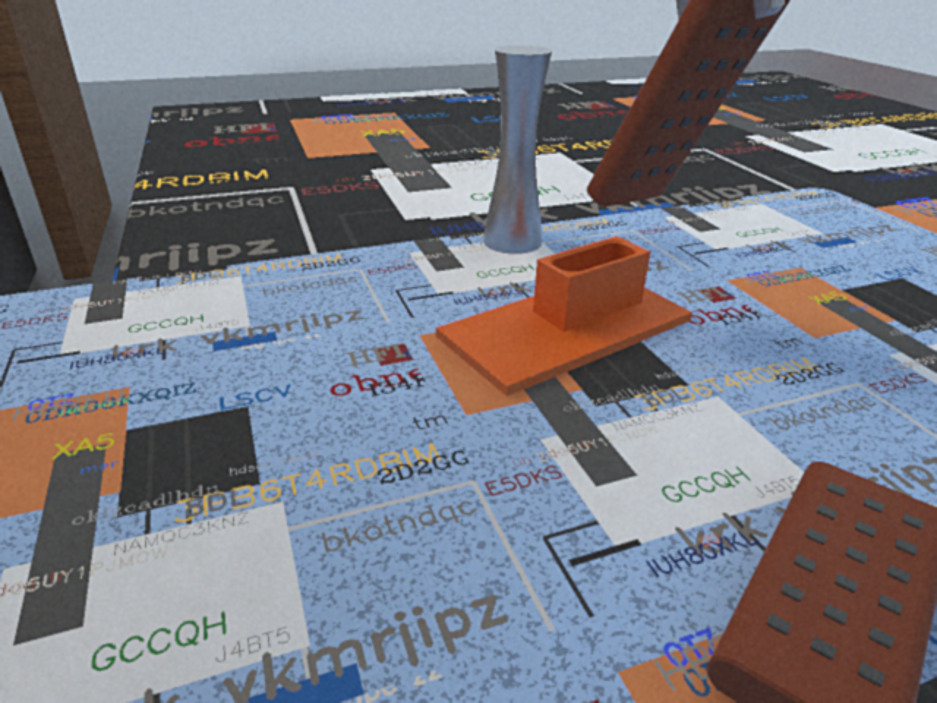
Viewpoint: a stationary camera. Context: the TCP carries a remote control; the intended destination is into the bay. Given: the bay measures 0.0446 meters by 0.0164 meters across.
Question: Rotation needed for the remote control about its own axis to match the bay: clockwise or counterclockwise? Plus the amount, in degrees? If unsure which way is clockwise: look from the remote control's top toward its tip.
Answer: 0 degrees
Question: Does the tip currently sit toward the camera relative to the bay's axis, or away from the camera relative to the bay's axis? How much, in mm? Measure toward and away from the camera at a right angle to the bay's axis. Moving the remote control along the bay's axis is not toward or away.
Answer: toward, 0.2 mm
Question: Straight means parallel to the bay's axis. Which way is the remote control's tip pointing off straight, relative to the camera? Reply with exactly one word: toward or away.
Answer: away
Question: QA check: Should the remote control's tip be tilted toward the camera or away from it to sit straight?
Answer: The tip should be tilted 14° toward the camera.
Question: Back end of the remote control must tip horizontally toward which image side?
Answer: Left
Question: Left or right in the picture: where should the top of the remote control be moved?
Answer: Left
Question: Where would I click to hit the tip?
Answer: [624, 192]
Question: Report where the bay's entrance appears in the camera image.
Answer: [594, 254]
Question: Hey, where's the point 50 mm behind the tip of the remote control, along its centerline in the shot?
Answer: [686, 90]
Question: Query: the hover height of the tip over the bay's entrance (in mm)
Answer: 30.7 mm
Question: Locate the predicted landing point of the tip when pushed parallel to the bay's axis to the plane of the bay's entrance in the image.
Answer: [615, 257]
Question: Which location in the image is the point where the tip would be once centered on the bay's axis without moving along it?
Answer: [603, 190]
